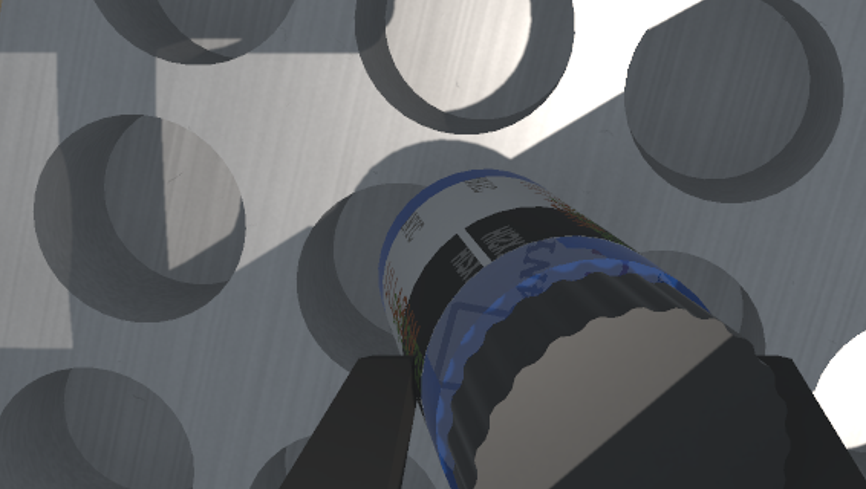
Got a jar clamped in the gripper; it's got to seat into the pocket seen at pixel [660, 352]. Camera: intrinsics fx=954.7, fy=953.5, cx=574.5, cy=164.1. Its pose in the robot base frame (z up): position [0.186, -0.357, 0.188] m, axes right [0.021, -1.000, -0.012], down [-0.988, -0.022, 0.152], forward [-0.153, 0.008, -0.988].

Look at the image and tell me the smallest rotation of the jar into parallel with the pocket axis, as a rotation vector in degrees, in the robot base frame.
[-18, 1, 0]
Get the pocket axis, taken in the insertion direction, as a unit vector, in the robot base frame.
[0.00, 0.00, -1.00]
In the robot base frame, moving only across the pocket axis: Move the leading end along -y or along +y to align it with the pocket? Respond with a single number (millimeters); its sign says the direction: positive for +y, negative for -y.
-30.8
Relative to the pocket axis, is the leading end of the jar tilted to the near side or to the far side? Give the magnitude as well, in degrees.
0°
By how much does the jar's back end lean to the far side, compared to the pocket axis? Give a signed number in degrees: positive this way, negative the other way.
0
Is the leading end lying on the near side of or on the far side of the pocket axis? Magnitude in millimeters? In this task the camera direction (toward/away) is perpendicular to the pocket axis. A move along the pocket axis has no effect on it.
16.7 mm to the near side
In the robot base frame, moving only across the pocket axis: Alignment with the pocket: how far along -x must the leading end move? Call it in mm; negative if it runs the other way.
+17.4
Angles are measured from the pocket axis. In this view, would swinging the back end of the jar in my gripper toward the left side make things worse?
No
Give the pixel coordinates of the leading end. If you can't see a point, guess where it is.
(479, 266)
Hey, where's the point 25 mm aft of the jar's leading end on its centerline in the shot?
(516, 313)
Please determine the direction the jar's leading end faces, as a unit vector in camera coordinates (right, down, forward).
[-0.30, -0.16, 0.94]
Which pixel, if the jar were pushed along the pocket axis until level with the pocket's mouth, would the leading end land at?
(485, 252)
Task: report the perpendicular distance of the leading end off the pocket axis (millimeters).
35.4
